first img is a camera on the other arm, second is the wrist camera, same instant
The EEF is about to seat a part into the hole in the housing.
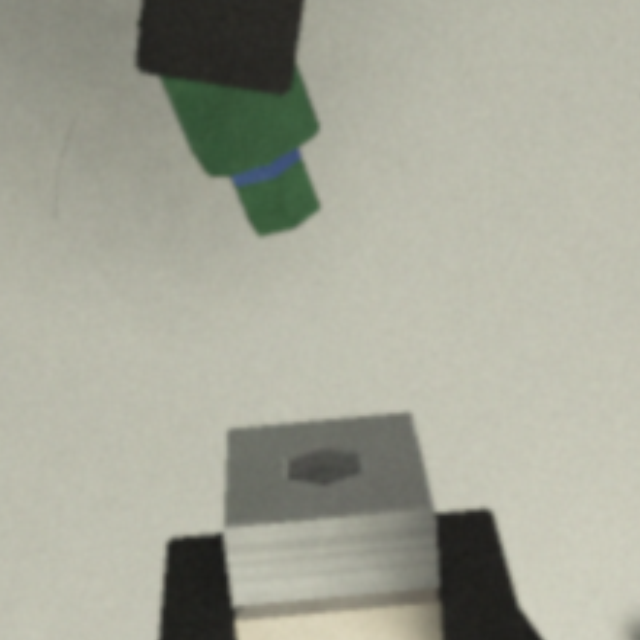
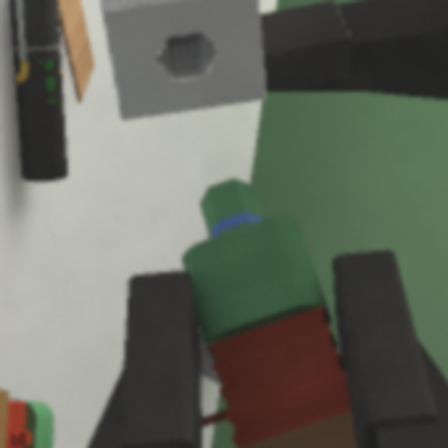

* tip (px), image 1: [285, 217]
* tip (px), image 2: [226, 193]
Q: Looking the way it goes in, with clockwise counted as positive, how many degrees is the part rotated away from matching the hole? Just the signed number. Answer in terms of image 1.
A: -12
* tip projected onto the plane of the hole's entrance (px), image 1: [310, 471]
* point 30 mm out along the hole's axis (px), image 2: [216, 201]
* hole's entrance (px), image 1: [323, 463]
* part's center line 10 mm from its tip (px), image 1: [247, 121]
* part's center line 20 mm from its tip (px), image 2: [267, 328]
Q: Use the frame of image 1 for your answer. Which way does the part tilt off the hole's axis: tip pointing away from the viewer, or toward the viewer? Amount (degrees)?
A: away, 6°
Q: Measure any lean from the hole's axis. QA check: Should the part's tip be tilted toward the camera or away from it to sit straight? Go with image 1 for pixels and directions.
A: The tip should be tilted 6° toward the camera.
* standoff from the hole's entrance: 27 mm
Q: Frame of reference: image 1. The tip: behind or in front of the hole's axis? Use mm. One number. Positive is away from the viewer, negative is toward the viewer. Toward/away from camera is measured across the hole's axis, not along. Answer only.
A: -2
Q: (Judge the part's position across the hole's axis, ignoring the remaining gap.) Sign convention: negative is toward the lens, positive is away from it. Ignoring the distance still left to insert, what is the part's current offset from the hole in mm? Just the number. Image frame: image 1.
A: -2
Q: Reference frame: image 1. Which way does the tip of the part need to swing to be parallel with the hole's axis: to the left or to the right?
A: left
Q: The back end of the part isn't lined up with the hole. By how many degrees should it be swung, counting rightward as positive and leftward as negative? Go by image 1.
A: +15°
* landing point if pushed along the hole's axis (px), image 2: [199, 64]
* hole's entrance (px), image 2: [187, 57]
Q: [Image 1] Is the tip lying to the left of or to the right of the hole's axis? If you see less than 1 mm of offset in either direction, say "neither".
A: left
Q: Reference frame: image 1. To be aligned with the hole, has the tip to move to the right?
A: yes
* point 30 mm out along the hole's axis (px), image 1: [297, 183]
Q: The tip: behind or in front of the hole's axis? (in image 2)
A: behind
